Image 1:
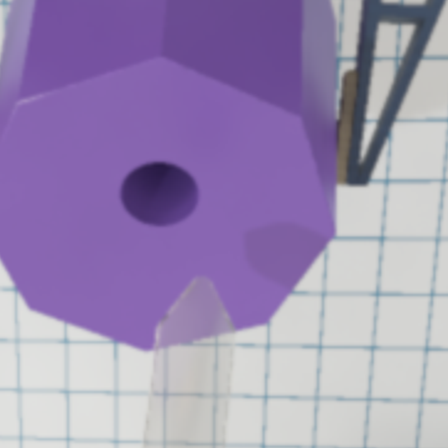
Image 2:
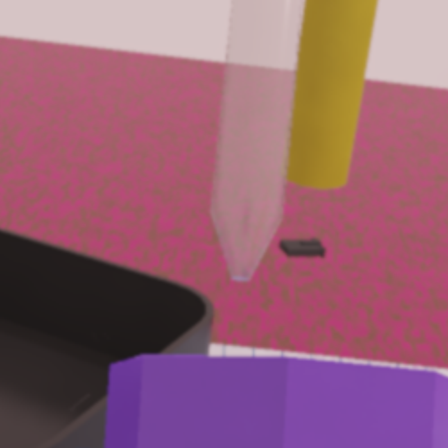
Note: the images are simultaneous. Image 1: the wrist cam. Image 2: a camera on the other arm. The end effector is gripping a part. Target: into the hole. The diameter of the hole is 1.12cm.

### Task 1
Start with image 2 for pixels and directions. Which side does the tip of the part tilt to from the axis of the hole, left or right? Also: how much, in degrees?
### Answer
Left, 2.1 deg

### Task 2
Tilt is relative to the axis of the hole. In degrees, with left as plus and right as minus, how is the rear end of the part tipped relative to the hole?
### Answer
-2.1°

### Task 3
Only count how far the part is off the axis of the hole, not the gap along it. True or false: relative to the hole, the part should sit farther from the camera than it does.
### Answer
False

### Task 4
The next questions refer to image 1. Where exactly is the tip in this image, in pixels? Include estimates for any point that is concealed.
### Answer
(202, 283)

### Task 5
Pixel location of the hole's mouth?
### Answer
(159, 194)

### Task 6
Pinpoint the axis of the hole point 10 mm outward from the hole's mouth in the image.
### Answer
(154, 245)

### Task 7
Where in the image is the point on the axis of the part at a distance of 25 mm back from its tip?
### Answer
(185, 424)

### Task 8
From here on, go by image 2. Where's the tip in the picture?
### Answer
(240, 278)

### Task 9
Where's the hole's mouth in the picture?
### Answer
(281, 371)

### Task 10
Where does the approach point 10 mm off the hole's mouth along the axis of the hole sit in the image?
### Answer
(285, 302)

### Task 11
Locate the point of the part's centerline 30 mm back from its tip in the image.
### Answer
(259, 81)

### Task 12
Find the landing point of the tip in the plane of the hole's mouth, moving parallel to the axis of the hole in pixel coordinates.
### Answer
(234, 370)

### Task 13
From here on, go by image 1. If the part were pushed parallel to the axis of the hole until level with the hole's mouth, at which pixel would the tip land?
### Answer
(206, 214)

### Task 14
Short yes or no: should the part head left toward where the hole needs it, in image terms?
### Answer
Yes

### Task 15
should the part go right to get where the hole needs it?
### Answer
no

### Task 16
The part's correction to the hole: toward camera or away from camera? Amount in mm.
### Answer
Toward camera, 3.0 mm.

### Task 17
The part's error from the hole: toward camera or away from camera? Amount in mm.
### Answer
Away from camera, 3.0 mm.
